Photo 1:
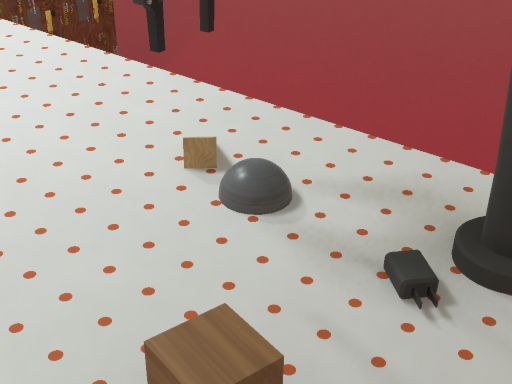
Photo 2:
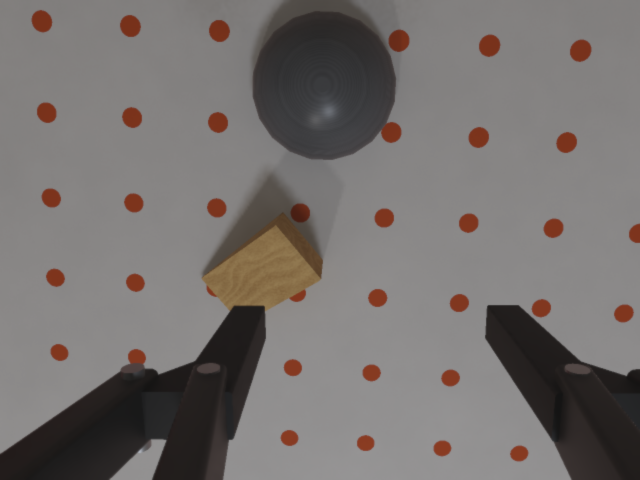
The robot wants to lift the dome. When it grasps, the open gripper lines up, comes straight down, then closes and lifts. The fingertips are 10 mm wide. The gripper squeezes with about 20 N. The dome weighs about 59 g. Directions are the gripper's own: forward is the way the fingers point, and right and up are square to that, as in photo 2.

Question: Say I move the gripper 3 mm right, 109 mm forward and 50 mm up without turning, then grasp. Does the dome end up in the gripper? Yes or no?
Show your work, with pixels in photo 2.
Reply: Open fingertips: [299, 128] and [436, 126]
Their height above the table: 37 mm
Way in: clear.
Between the pads: nothing. They close 4 mm short of it.
Answer: No

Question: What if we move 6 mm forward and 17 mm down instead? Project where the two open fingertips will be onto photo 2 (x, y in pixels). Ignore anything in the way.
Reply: [270, 368] and [477, 368]

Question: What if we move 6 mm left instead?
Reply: [245, 322] and [465, 322]

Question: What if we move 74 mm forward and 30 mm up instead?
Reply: [286, 183] and [441, 182]

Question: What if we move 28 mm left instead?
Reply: [165, 322] and [383, 322]

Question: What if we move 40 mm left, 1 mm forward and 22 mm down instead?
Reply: [133, 391] and [342, 391]

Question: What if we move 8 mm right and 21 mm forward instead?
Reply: [298, 298] and [493, 298]

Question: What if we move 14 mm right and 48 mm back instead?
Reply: [305, 412] and [624, 414]
